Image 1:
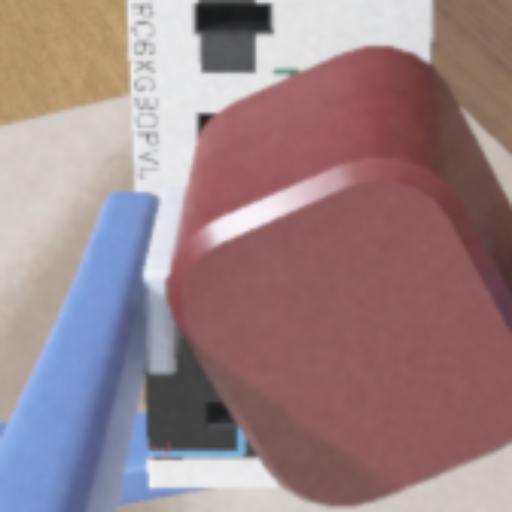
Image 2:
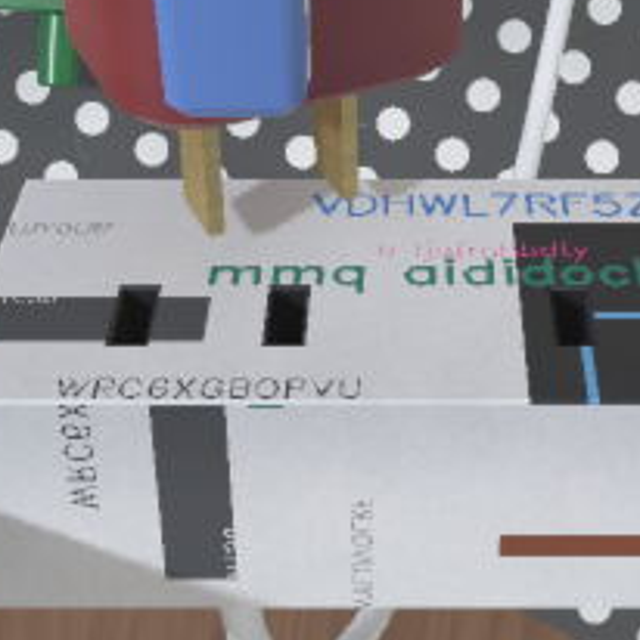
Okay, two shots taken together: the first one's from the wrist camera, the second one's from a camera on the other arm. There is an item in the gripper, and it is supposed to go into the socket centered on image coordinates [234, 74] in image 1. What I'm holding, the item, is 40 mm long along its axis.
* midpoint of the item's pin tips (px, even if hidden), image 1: (361, 120)
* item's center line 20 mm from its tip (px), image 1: (360, 220)
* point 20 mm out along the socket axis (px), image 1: (218, 168)
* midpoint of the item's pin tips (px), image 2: (271, 202)
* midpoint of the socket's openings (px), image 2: (210, 314)
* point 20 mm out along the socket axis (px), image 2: (195, 106)
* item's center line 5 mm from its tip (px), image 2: (269, 154)
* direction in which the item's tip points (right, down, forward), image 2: [0.00, 0.88, 0.47]
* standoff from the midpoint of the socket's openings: 2.3 mm
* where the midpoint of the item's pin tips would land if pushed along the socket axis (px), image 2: (272, 223)
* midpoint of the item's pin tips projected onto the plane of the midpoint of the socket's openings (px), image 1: (361, 109)
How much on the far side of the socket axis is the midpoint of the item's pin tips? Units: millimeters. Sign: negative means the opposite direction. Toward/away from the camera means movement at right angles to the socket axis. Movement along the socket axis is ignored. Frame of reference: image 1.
3.0
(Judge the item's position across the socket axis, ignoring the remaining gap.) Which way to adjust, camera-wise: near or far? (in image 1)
Near.
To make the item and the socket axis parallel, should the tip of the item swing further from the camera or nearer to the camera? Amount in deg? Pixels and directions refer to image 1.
0°
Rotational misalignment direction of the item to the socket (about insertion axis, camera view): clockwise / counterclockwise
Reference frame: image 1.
counterclockwise
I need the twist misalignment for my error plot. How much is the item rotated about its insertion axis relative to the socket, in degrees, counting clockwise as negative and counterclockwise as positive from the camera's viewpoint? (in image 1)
26°
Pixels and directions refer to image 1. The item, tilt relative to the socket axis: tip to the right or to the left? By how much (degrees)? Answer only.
0°
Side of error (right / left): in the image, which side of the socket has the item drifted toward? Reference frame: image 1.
Right
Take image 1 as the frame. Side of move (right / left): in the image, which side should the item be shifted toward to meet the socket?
Left
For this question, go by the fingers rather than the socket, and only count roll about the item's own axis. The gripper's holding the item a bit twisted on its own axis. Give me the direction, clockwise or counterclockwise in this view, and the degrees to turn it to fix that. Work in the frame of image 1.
Clockwise, 26°
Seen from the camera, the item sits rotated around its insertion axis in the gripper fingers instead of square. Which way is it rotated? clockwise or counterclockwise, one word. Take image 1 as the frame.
counterclockwise
